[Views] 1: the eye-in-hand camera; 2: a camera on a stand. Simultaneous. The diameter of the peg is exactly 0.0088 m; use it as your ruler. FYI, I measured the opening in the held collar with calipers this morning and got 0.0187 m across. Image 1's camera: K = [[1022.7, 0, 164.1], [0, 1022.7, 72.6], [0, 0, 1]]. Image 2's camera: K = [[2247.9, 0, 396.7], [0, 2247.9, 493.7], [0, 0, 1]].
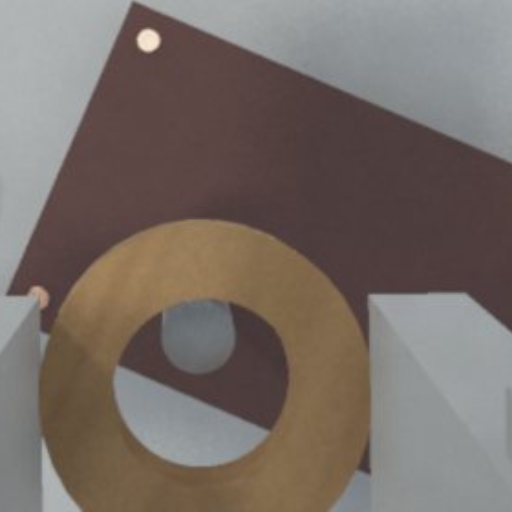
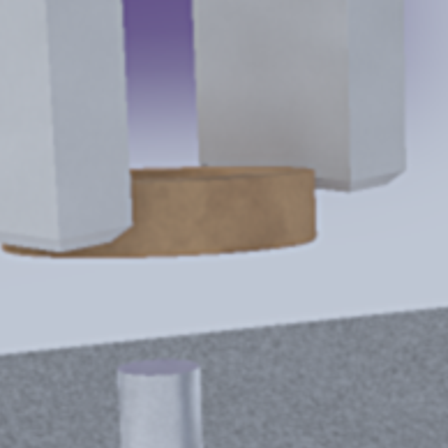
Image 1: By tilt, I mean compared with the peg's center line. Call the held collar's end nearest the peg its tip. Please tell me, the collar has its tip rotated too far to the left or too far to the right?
Too far to the left.

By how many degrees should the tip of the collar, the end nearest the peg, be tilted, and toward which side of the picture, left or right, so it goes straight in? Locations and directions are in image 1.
3° to the right

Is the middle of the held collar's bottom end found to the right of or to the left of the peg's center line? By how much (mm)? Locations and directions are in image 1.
Right, 0.1 mm

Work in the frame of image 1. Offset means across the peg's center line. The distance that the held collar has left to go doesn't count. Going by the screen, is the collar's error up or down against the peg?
The error is down on the screen.

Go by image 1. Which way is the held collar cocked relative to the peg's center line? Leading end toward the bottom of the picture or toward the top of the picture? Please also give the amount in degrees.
Down, 3°

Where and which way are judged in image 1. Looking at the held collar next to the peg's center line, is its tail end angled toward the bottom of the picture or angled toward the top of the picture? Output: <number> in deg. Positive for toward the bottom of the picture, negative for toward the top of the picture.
-3
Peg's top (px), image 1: x=198, y=336
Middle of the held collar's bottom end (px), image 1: x=201, y=376
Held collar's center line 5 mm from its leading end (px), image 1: x=204, y=388
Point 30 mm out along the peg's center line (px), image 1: x=204, y=417
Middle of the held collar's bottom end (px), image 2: x=160, y=244
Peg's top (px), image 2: x=158, y=367
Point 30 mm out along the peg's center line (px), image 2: x=145, y=86
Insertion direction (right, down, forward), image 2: [0.02, 0.97, 0.26]
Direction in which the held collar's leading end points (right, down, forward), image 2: [0.03, 0.98, 0.19]
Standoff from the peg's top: 13.4 mm
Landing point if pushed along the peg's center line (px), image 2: x=165, y=368
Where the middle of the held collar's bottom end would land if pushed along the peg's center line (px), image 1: x=199, y=345
